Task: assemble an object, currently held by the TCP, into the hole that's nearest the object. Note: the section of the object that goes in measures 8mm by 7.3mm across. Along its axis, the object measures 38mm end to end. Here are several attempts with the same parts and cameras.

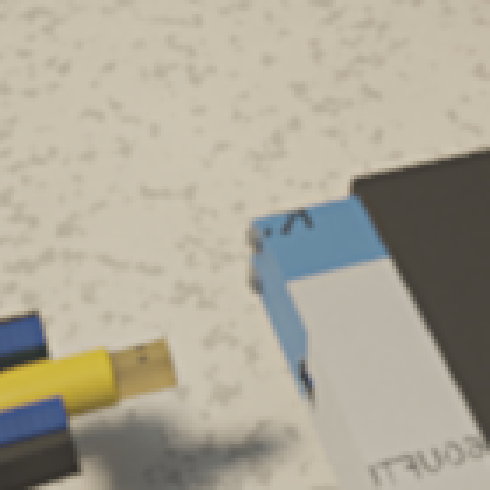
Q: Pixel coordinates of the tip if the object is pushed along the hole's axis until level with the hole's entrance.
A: (287, 329)

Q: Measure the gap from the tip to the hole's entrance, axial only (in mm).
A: 24.3 mm

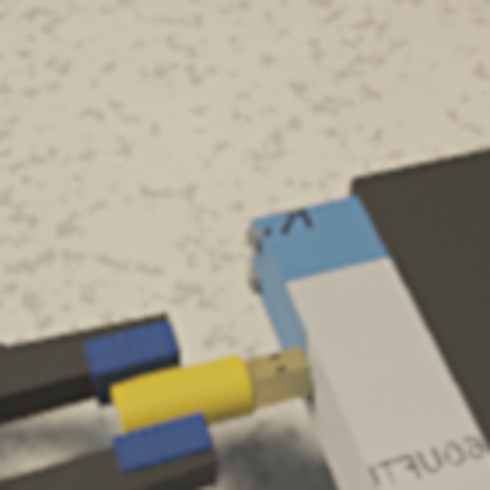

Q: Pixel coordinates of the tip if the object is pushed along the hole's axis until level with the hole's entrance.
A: (307, 367)

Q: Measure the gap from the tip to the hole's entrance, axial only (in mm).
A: 0.2 mm

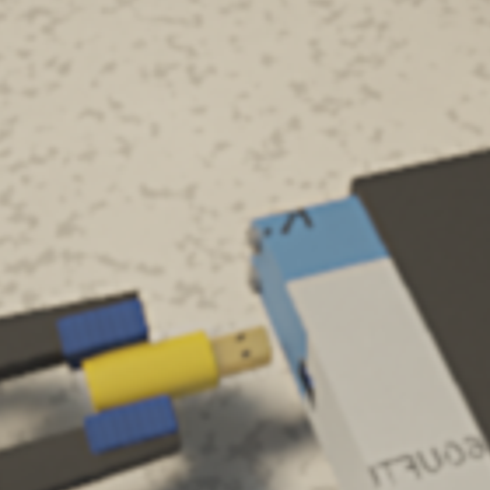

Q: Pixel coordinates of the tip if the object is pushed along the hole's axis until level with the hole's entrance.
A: (286, 338)

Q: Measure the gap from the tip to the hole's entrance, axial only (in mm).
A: 4.0 mm

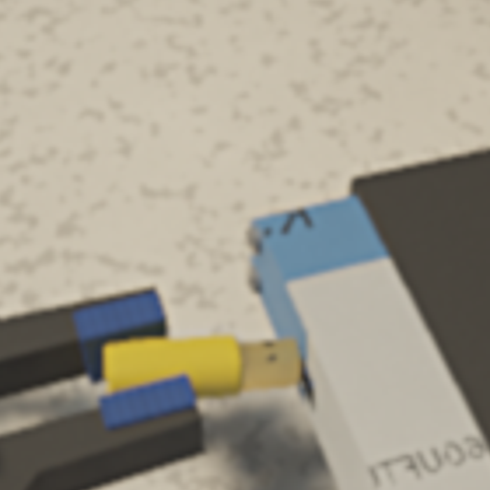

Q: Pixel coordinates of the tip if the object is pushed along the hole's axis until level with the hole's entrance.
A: (300, 358)

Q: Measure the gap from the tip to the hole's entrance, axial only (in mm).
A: 0.8 mm

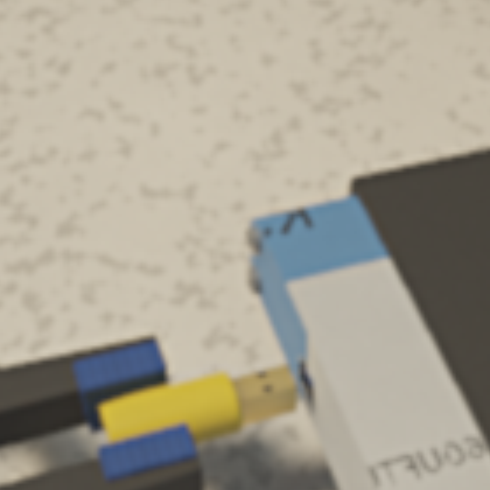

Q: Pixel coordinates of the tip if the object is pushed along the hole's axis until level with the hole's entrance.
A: (306, 380)

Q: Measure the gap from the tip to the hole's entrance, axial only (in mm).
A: 3.1 mm

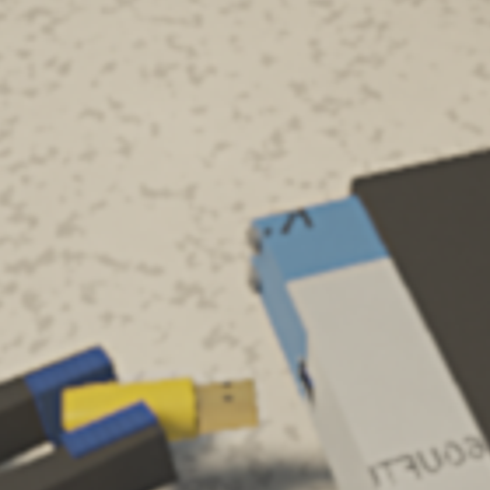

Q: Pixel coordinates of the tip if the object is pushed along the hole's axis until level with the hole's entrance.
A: (306, 386)

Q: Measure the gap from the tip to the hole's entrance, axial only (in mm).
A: 10.5 mm

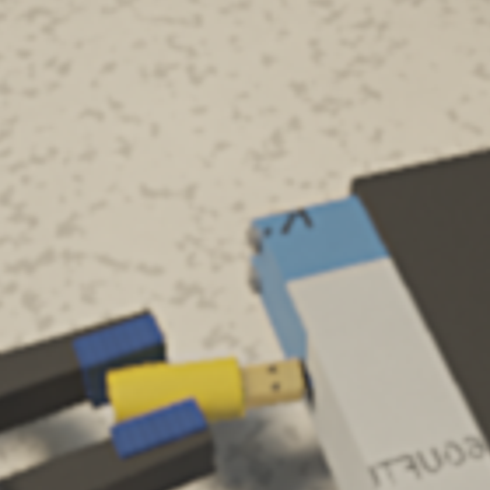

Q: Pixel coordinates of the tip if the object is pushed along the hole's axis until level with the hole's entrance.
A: (304, 377)

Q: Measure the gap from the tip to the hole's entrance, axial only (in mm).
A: 0.9 mm
